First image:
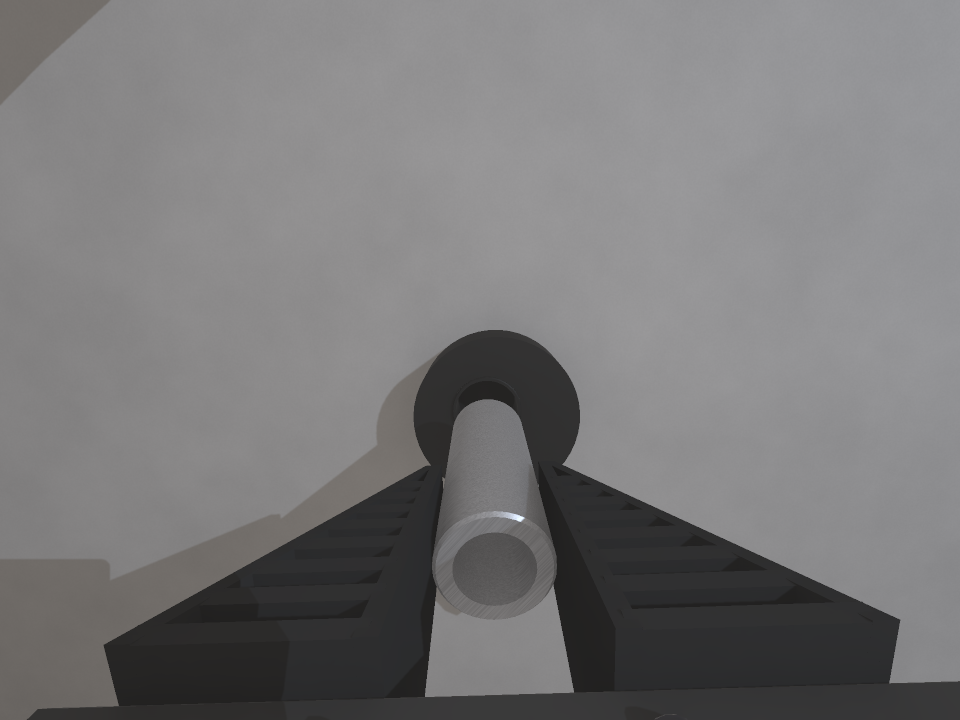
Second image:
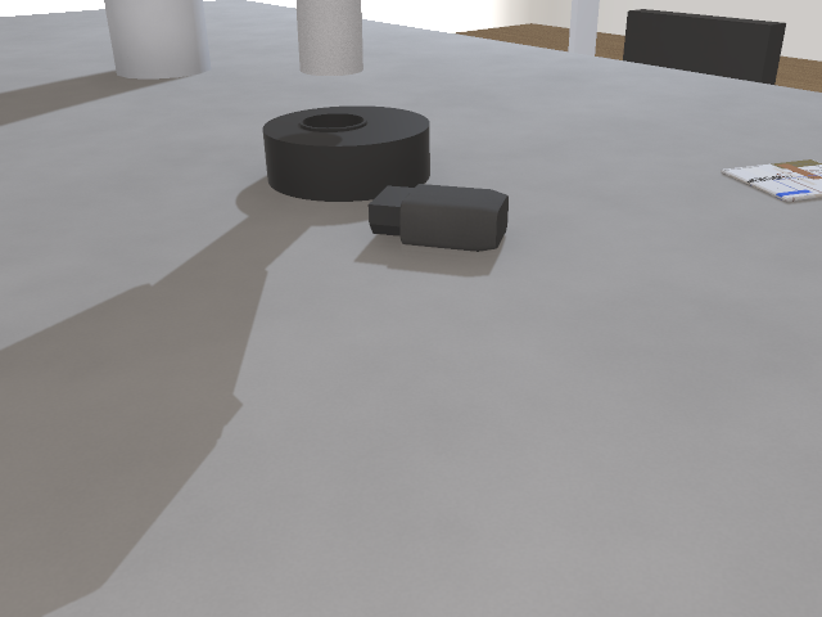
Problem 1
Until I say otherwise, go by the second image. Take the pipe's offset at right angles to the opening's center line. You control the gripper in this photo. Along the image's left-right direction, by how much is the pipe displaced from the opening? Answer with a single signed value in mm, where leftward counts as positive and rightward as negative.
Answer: -1 mm
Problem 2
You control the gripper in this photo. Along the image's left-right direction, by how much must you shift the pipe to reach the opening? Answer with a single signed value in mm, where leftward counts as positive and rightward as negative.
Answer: +1 mm
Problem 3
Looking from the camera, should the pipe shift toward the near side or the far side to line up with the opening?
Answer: Far side
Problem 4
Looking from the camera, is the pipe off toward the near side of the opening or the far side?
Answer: Near side
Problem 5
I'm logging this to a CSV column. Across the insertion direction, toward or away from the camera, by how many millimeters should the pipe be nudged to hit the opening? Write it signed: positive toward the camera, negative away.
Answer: -1
